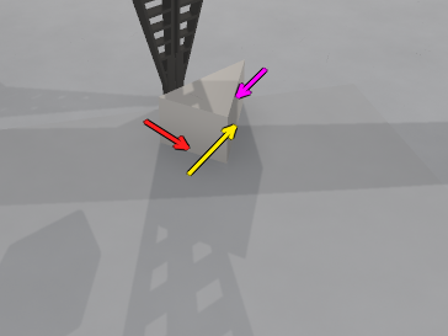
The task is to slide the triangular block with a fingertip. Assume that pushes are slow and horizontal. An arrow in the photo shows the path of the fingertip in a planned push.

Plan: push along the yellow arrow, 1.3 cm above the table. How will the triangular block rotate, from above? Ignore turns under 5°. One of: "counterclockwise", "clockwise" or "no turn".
counterclockwise
